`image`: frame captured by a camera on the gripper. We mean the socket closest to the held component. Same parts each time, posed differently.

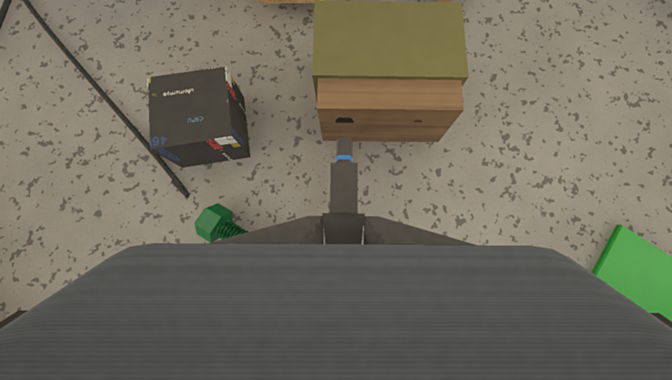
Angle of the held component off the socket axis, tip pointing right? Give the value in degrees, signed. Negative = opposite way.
0

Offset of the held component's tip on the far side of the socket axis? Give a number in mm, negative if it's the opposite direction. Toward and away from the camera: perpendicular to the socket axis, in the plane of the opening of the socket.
0.0

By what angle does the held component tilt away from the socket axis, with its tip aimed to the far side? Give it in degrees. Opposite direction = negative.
0
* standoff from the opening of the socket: 7.6 mm

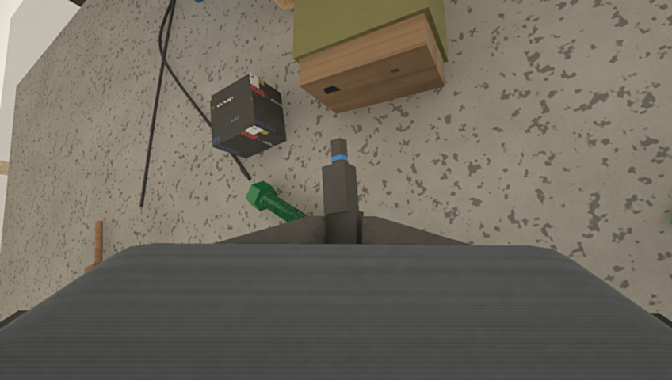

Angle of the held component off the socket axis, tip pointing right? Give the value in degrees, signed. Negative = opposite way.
-3

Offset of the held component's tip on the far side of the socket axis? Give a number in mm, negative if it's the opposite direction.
-6.9

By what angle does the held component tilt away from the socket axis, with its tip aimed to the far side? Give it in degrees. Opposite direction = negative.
4
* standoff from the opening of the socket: 24.1 mm

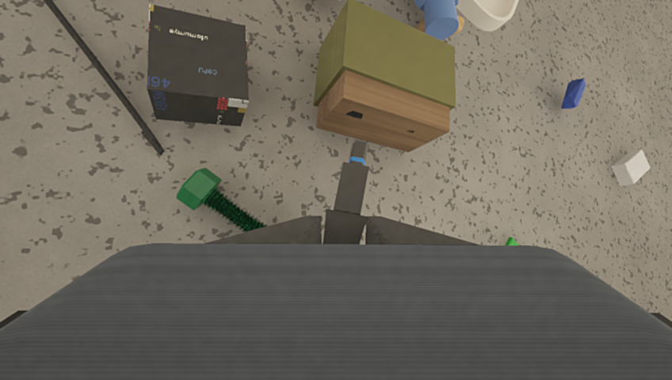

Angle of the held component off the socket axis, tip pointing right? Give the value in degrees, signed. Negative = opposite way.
7

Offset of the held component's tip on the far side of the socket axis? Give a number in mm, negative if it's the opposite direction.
-5.2

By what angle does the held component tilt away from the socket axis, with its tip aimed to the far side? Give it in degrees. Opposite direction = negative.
3
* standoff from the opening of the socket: 14.4 mm

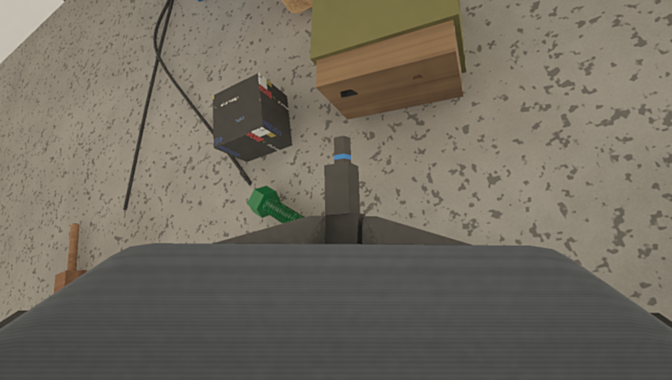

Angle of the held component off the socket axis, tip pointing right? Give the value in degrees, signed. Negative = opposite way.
-2

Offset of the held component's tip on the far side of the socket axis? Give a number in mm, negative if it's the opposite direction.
-5.9

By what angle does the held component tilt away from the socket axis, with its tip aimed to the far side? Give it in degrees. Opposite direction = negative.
-5
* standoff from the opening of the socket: 21.2 mm

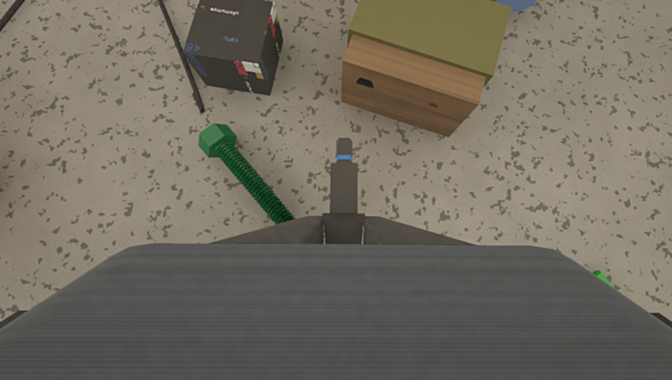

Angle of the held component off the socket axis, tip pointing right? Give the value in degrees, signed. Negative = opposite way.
-18

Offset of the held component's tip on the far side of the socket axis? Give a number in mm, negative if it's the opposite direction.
0.0
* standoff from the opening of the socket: 24.6 mm

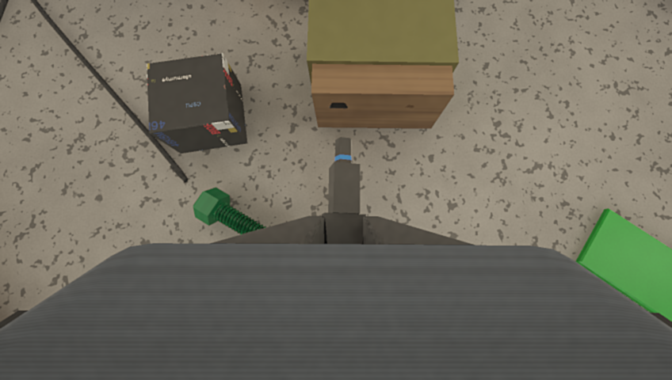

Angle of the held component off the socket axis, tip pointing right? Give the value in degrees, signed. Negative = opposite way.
0

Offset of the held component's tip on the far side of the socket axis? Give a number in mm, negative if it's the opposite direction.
-2.0

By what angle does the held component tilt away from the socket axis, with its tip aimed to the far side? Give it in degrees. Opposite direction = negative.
0
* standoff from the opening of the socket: 14.3 mm

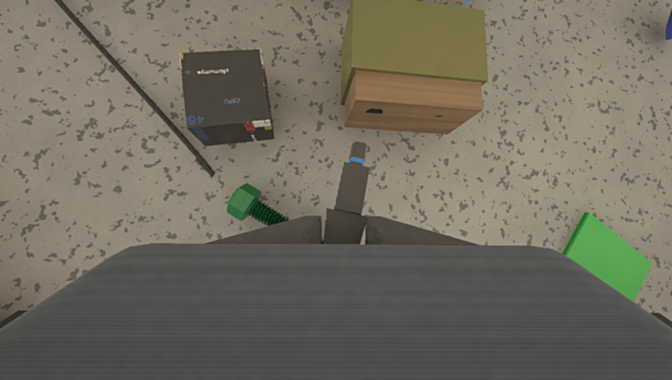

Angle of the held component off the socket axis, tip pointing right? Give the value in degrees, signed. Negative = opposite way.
9

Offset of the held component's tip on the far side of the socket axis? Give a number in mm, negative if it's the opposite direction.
-5.3

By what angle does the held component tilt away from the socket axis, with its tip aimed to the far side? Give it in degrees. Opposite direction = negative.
11
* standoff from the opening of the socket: 15.3 mm

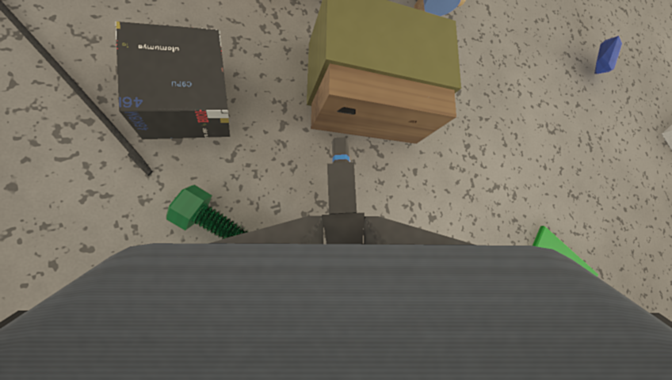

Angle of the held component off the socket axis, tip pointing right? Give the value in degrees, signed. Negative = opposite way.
-3

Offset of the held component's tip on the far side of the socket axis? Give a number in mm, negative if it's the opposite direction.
1.0

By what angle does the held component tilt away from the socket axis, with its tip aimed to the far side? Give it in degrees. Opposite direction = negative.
-1
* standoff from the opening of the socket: 10.7 mm
